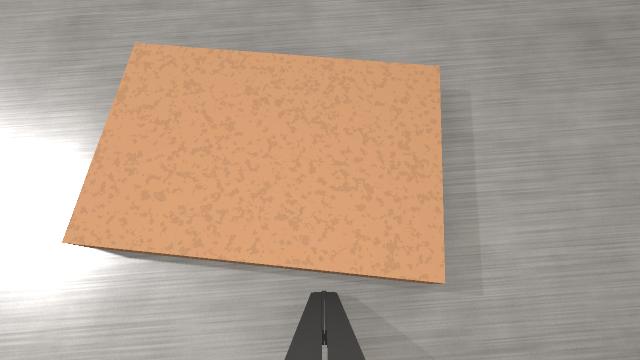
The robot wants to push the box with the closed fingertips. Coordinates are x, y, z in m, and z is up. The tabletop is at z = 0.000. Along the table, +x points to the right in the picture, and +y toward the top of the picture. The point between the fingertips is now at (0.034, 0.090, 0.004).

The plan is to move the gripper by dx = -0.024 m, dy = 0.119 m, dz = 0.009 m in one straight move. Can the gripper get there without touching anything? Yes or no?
No

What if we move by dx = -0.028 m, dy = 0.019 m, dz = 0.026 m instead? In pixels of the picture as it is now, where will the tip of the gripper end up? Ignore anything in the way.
(265, 256)
